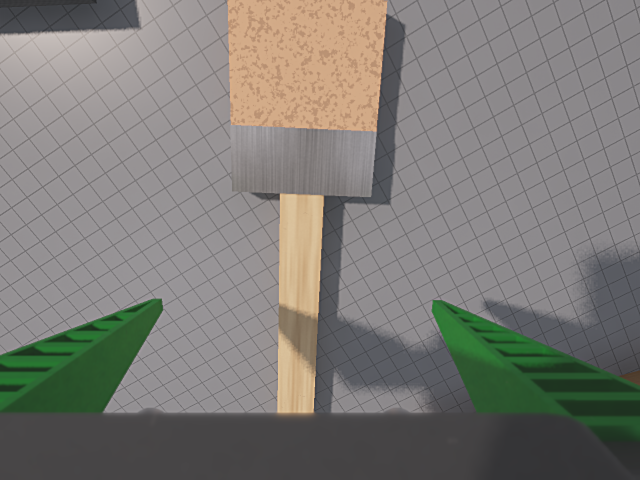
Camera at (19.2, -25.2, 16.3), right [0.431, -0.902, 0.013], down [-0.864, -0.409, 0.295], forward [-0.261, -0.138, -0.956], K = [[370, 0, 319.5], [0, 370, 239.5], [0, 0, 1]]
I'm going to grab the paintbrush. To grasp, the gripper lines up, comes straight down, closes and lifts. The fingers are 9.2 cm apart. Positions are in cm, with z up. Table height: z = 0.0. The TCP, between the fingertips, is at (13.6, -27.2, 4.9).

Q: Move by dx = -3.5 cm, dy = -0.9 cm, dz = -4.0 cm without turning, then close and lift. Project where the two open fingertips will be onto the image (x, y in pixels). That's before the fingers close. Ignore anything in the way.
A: (190, 332) and (385, 332)

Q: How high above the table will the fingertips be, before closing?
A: 0.9 cm

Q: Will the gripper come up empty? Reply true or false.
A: false

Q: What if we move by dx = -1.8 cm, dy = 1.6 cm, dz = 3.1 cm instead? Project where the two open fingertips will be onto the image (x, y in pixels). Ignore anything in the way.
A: (38, 390) and (384, 390)

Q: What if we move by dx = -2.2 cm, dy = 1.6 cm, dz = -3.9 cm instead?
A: (147, 291) and (351, 292)
